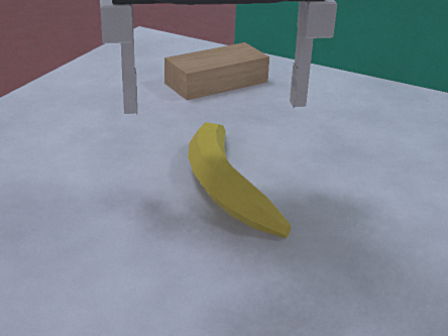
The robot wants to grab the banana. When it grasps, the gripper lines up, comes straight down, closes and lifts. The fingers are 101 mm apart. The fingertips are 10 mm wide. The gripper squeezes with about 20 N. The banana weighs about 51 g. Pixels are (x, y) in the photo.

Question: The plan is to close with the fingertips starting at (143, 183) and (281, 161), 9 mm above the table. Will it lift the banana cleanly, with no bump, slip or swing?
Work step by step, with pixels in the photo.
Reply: Way in: clear.
The fingers overlap it by 14 mm from their tips.
Width at the pads: 27 mm
Once gripped, the pads press on it head-on.
Weight: about 51 g
Center of mass: (221, 170), 7 mm horizontally from the middle of where it's gripped
The pads can hold that.
Answer: Yes
